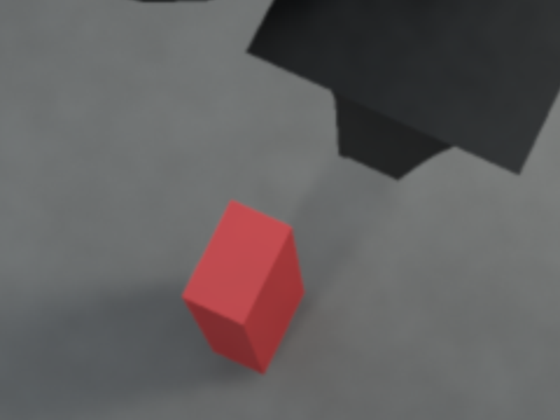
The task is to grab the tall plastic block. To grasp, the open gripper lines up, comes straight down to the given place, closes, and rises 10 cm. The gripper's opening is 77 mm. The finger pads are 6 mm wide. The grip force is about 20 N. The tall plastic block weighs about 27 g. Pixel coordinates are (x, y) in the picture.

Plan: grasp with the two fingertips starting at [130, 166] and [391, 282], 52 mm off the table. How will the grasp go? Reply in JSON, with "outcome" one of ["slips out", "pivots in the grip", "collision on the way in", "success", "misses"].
{"outcome": "success"}
